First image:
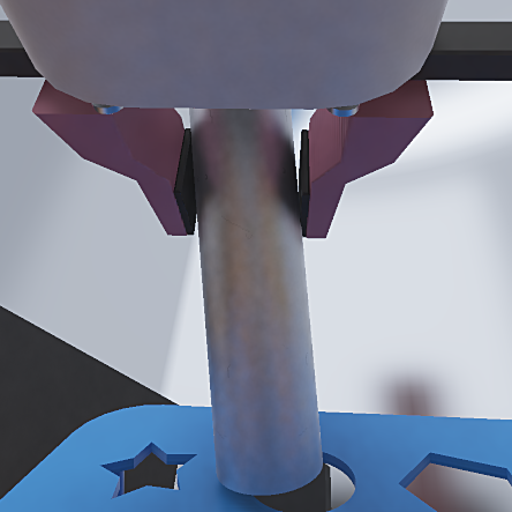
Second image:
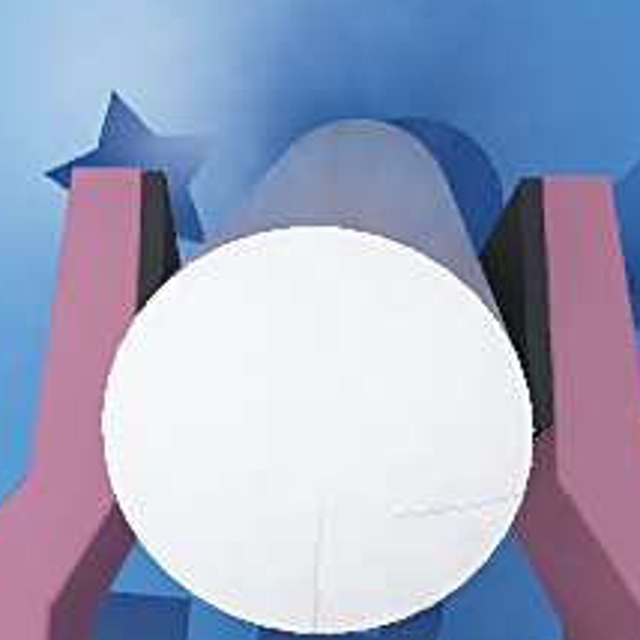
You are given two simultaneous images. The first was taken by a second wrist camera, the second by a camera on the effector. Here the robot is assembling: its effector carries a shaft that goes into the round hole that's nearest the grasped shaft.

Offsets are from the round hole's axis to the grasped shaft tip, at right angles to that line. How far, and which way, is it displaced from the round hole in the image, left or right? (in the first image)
7.0 mm left
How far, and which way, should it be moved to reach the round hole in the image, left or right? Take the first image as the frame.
7.0 mm right
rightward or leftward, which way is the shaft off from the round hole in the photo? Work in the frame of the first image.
leftward
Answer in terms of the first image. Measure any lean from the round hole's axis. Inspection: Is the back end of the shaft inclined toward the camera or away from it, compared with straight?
The back end is inclined 4° away from the camera.
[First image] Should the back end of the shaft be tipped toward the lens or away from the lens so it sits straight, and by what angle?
Toward the lens, 4°
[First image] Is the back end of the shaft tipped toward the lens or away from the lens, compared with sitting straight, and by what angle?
Away from the lens, 4°
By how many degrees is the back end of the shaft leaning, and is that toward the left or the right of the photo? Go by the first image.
4°, toward the left.
